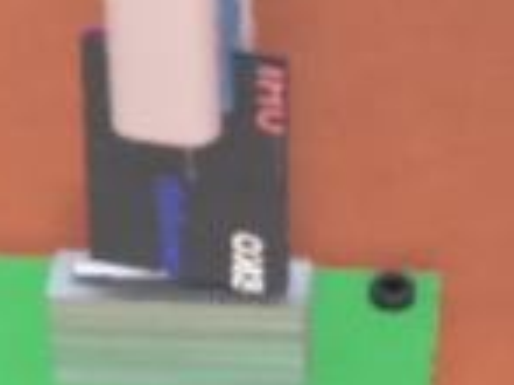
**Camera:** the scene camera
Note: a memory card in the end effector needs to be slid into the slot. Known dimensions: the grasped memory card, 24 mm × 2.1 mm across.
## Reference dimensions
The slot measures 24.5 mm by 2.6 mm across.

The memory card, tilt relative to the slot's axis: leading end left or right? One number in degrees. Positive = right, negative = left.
-1
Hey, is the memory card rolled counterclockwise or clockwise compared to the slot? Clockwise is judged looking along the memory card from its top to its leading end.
clockwise
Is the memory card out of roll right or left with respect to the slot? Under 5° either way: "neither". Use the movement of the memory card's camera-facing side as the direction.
left
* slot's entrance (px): [179, 278]
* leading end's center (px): [188, 274]
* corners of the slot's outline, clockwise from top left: [77, 267], [283, 275], [281, 289], [74, 281]
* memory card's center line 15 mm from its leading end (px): [186, 169]
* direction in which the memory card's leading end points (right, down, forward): [0.00, 0.89, 0.45]
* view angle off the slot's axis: 52°
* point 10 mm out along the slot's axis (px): [175, 209]
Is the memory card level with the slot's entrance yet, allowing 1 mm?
yes
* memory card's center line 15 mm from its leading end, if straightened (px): [184, 170]
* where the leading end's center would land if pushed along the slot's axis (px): [188, 276]
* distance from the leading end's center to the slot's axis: 1 mm
